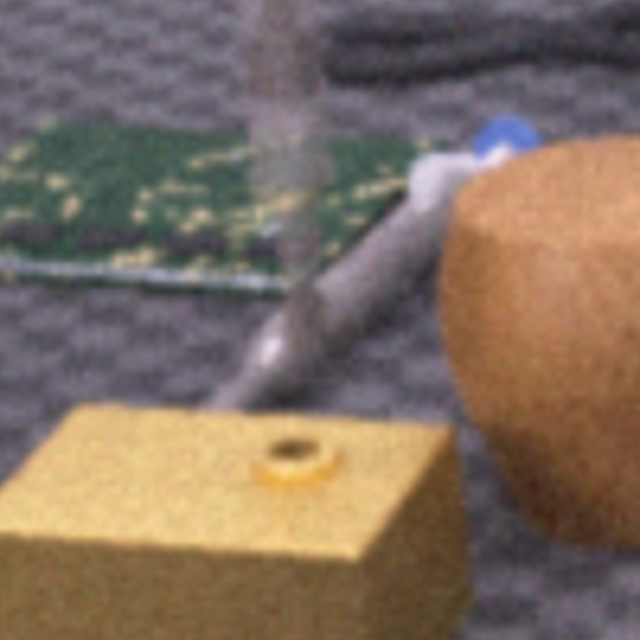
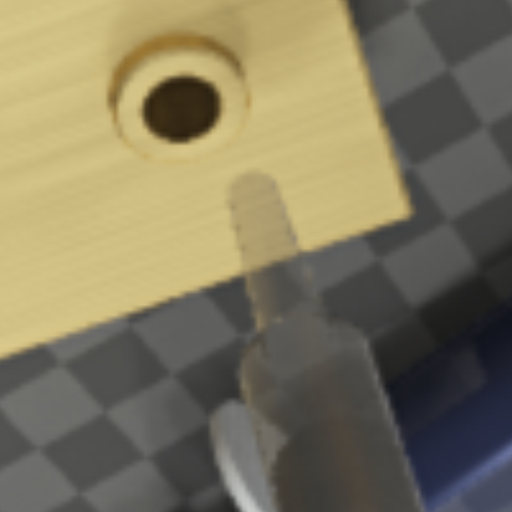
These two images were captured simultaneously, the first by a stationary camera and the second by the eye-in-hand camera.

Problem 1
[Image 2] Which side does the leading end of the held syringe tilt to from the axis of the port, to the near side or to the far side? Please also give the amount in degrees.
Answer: 3 degrees to the far side
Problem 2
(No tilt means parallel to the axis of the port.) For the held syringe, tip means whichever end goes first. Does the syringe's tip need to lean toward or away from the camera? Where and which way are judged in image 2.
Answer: It needs to lean toward the camera.
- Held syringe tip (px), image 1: (308, 354)
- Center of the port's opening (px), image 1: (294, 449)
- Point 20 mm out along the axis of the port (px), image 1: (276, 295)
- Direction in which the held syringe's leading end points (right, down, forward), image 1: [0.12, 0.91, 0.39]
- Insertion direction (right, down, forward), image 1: [0.14, 0.89, 0.43]
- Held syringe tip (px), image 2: (252, 193)
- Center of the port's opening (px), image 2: (182, 109)
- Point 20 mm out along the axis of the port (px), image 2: (223, 259)
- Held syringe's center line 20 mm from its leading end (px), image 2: (299, 350)
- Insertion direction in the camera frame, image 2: [-0.25, -0.64, 0.73]
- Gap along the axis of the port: 12.9 mm
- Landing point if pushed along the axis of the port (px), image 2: (224, 100)
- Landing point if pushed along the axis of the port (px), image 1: (319, 452)
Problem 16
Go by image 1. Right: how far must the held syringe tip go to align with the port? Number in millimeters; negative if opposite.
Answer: -2.9
